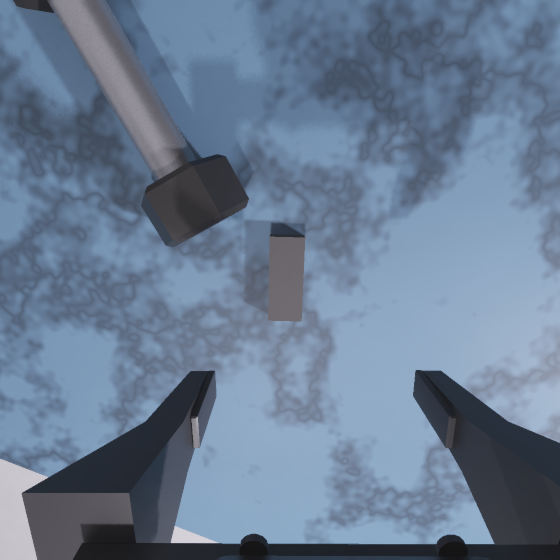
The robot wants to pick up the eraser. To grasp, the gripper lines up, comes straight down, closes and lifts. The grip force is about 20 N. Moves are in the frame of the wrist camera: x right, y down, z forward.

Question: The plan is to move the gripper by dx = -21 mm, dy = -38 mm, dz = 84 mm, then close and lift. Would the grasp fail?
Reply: No.
